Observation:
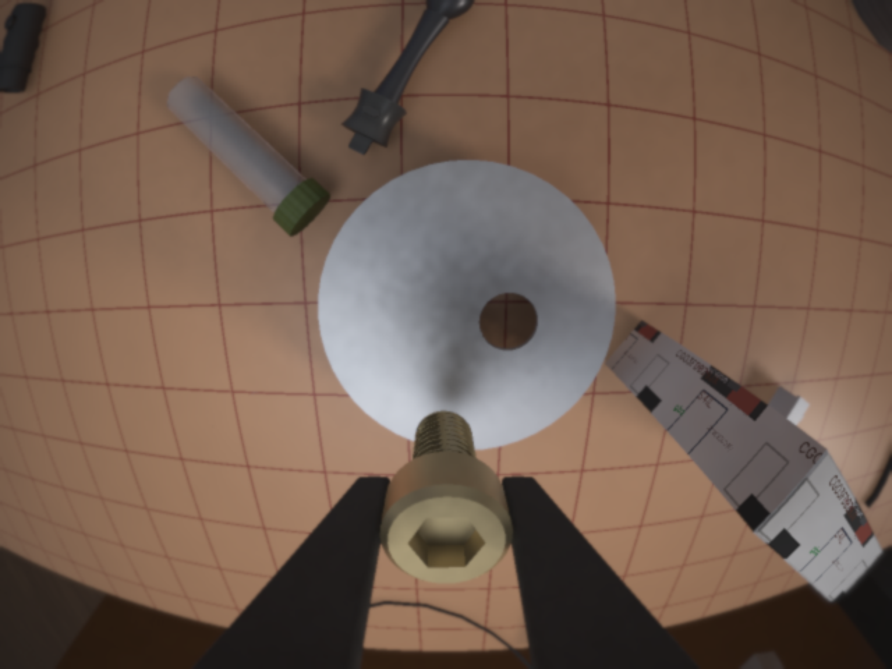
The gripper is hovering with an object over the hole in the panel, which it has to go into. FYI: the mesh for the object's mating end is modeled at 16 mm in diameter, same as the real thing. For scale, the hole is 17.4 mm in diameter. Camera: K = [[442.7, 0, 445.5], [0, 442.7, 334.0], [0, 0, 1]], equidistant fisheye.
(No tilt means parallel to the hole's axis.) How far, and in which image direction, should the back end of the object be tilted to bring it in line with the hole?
2° to the left
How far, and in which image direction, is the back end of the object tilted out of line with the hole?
2° to the right
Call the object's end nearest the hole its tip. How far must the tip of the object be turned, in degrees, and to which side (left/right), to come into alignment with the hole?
2 degrees, right
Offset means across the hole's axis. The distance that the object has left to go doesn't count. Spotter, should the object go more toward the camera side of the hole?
Yes
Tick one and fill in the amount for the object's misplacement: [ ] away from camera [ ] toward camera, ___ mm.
Away from camera, 23.6 mm
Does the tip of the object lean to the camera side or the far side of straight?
It leans to the far side, by 3°.
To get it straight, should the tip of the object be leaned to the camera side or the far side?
Lean it 3° to the camera side.
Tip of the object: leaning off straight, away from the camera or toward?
Away
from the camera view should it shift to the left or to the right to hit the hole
to the right
